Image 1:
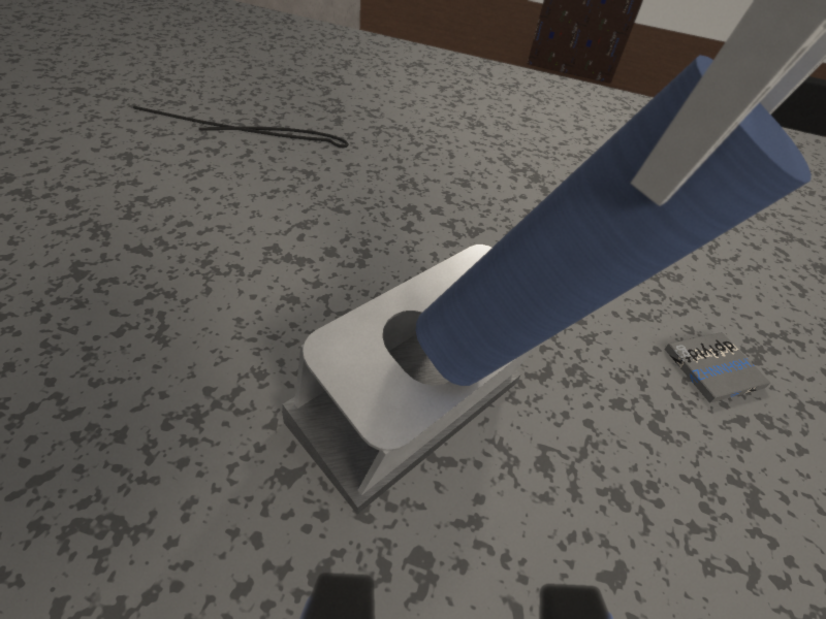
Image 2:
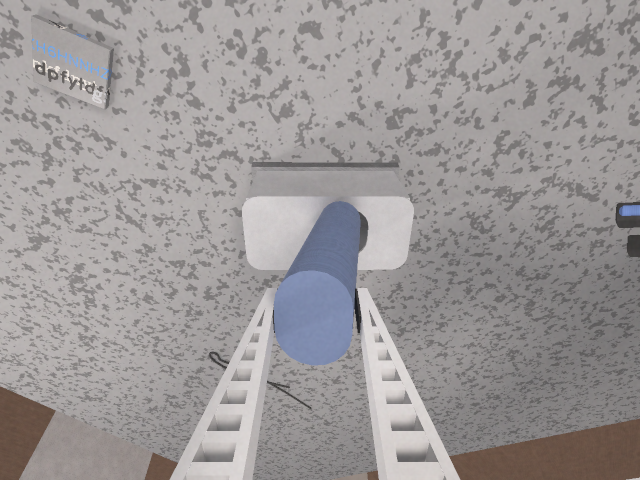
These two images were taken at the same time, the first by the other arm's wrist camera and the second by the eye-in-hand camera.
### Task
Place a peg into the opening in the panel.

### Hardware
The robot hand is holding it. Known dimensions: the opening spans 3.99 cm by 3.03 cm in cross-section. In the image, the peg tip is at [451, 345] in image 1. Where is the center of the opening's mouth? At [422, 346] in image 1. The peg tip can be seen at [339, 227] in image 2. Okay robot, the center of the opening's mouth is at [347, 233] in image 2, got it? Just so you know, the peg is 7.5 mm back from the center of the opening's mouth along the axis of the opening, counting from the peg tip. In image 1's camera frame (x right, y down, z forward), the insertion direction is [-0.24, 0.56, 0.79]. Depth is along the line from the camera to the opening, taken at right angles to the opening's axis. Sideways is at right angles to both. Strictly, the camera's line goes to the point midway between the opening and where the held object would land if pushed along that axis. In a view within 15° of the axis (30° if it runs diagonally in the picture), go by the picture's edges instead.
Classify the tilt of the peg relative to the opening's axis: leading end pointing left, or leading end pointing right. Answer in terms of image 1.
left
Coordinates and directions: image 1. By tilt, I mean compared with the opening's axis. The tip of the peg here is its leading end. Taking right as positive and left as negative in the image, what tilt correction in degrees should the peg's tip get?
15°
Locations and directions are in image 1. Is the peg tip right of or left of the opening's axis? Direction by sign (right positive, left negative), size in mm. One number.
11
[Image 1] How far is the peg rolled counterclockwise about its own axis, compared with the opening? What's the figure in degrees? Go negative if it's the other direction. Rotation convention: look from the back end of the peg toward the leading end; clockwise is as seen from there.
0
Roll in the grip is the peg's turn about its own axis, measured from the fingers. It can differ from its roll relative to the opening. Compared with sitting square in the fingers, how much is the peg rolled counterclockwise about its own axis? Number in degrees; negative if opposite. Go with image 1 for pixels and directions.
-1
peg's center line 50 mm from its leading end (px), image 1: [525, 288]
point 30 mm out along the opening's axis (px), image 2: [351, 255]
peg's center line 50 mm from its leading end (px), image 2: [333, 249]
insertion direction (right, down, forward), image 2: [-0.02, -0.49, 0.87]
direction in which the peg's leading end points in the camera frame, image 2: [0.13, -0.28, 0.95]
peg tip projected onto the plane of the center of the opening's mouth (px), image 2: [339, 223]
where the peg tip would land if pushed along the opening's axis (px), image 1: [446, 353]
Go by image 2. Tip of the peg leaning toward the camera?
No
